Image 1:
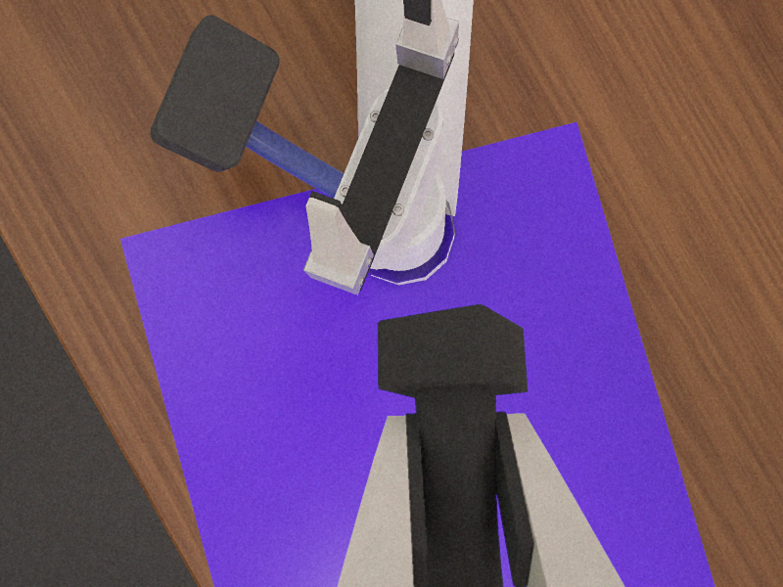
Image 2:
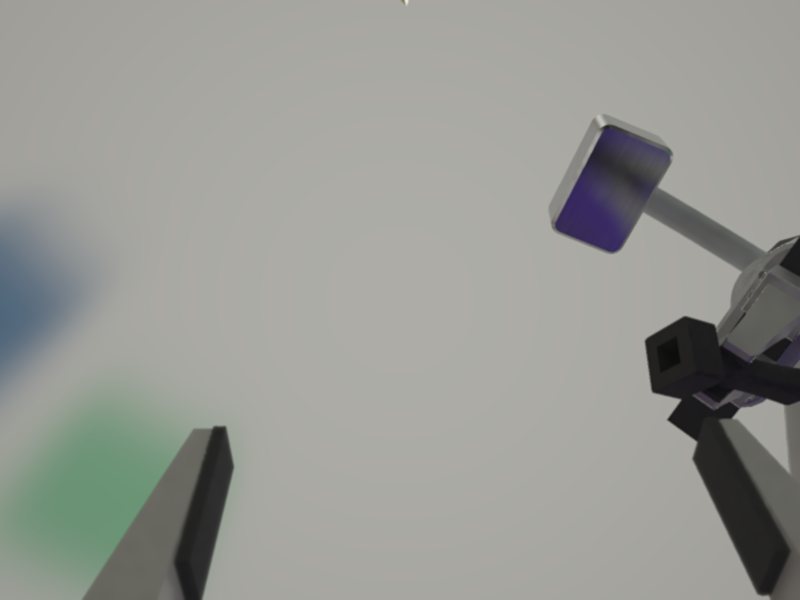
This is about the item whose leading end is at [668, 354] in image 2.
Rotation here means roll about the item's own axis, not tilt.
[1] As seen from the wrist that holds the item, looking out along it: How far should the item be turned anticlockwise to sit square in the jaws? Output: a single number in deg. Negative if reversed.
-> -30

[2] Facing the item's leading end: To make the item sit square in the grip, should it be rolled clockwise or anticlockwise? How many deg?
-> 30 degrees anticlockwise

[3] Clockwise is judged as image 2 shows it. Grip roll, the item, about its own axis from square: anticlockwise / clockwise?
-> Clockwise
